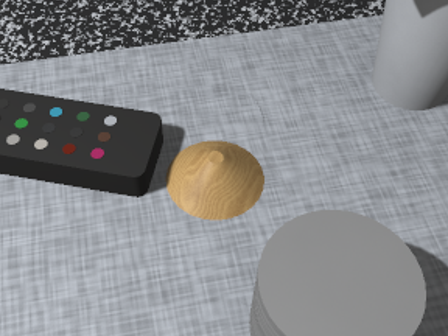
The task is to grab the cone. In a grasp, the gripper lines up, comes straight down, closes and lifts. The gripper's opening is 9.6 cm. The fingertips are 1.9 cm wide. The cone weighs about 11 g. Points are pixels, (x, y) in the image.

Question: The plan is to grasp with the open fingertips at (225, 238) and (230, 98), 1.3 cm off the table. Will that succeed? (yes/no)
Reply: no
